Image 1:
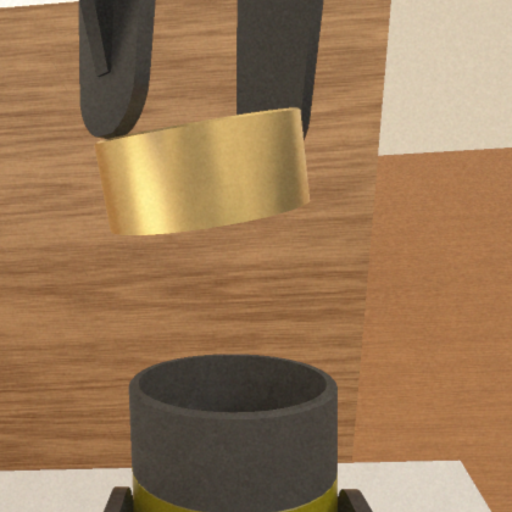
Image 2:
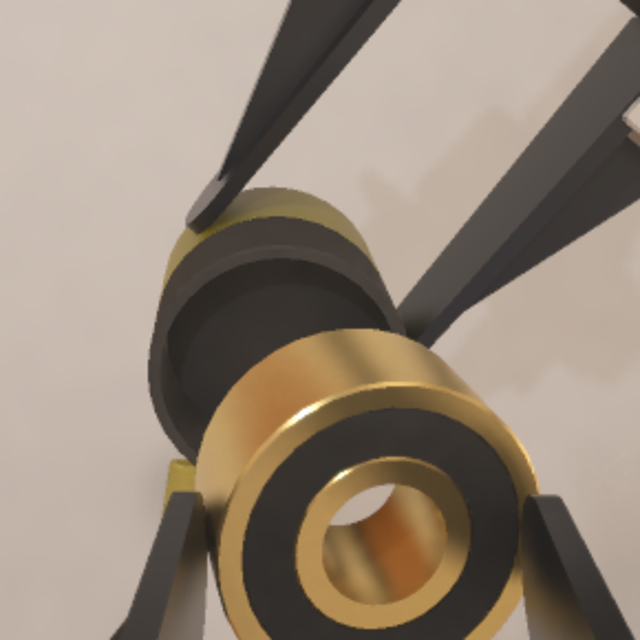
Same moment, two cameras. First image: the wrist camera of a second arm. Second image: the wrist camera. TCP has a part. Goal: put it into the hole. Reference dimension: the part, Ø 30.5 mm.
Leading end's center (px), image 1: [208, 213]
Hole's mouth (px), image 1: [230, 379]
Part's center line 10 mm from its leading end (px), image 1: [198, 148]
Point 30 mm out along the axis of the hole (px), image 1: [227, 197]
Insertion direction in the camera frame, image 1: [0.03, 0.99, 0.11]
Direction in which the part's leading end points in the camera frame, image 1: [0.16, 0.96, 0.21]
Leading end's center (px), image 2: [344, 472]
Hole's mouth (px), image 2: [280, 373]
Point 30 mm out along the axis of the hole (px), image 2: [294, 499]
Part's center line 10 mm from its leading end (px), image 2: [374, 525]
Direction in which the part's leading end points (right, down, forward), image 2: [-0.19, -0.16, 0.97]
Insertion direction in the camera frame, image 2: [-0.02, -0.17, 0.99]
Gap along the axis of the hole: 2.75 cm
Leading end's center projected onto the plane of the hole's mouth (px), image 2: [320, 362]
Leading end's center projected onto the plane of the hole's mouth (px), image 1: [212, 387]

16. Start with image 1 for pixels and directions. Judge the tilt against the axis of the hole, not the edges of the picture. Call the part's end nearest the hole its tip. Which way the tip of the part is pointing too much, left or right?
It points too much to the right.

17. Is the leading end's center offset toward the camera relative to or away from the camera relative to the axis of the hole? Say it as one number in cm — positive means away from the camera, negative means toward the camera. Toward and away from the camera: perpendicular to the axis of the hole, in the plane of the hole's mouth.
-0.44

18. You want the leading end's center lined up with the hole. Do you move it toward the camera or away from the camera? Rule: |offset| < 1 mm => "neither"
Away

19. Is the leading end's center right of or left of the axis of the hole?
Left

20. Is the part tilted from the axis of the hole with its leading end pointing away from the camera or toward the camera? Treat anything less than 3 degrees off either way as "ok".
Away

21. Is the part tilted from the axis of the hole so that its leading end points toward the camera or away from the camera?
Away
